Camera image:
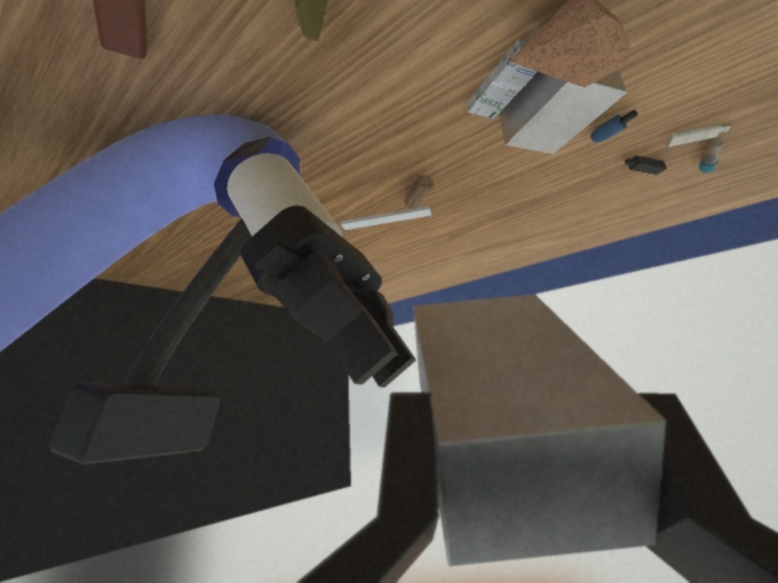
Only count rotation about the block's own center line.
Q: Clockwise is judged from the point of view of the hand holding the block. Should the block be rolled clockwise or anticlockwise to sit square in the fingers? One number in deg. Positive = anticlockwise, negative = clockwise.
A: -5
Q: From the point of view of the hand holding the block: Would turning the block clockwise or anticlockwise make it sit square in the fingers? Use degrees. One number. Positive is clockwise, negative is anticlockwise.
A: +5
